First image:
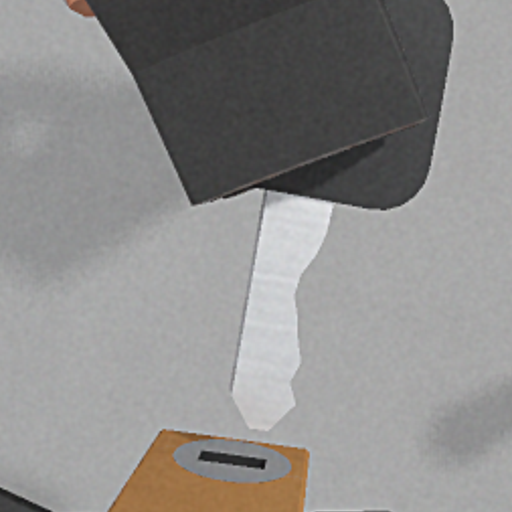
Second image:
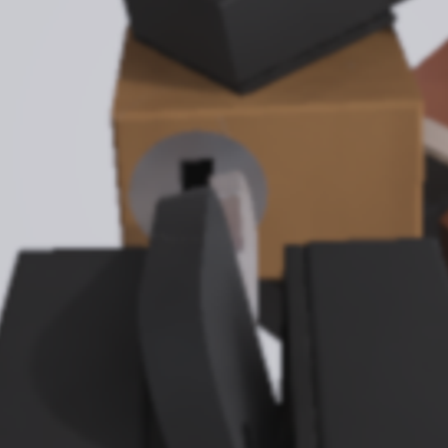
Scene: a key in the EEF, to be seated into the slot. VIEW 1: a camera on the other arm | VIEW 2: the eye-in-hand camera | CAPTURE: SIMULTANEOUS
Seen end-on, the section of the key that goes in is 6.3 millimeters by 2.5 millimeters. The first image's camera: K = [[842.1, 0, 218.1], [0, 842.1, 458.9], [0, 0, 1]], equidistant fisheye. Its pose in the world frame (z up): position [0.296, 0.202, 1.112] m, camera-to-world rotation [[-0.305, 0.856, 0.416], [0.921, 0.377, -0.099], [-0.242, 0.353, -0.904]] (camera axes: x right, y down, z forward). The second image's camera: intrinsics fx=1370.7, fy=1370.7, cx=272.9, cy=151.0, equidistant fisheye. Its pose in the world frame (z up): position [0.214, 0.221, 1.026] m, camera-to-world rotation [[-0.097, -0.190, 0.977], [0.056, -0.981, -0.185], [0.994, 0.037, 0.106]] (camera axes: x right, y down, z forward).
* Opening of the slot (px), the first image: (232, 460)
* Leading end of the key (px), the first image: (257, 425)
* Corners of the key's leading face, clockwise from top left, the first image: (246, 420), (264, 423), (268, 430), (248, 428)
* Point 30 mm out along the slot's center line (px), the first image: (264, 166)
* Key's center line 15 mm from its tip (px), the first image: (284, 274)
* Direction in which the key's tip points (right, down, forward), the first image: [-0.16, 0.93, 0.32]
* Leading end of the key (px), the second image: (234, 194)
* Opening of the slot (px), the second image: (198, 194)
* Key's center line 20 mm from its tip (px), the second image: (229, 300)
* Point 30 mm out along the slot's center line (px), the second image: (196, 381)
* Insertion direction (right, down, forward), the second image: [-0.04, -0.40, 0.91]
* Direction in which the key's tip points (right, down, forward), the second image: [-0.01, -0.35, 0.94]
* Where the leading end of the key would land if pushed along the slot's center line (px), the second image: (233, 169)
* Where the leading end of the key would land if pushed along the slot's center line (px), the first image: (251, 474)

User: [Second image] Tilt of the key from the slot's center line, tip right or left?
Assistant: Right

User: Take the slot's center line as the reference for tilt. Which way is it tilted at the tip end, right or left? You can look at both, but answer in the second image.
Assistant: right

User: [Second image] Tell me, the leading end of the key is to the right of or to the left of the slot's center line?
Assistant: Right

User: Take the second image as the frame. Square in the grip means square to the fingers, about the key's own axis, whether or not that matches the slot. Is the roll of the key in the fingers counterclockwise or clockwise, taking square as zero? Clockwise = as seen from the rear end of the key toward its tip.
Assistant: Counterclockwise

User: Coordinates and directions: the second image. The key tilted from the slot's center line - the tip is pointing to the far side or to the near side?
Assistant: Far side

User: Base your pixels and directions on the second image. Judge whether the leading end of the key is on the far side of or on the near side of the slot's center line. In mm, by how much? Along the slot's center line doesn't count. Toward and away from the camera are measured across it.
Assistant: Near side, 2 mm

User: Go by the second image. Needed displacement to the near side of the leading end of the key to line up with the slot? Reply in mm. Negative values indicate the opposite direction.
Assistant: -2

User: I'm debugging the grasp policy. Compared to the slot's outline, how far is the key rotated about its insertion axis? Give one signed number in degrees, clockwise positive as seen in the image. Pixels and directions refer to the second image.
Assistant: -12°

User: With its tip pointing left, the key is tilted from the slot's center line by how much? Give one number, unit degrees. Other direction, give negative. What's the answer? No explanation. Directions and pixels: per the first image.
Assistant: 4

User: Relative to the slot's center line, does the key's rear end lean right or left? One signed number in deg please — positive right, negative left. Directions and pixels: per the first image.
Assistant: 4
